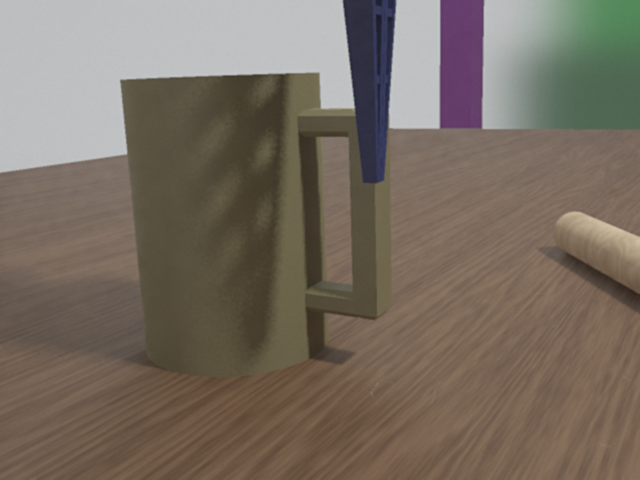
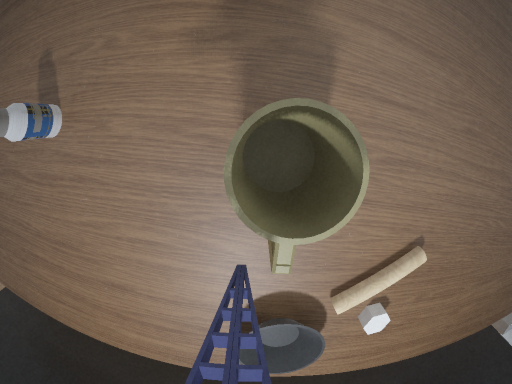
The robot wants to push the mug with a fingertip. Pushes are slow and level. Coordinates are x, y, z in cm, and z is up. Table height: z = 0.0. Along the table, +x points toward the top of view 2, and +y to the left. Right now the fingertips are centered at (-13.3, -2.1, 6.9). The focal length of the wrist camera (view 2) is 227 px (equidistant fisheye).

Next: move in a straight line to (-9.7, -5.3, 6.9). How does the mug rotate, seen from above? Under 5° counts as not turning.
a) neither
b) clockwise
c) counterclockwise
c

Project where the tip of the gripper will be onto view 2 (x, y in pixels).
(290, 218)
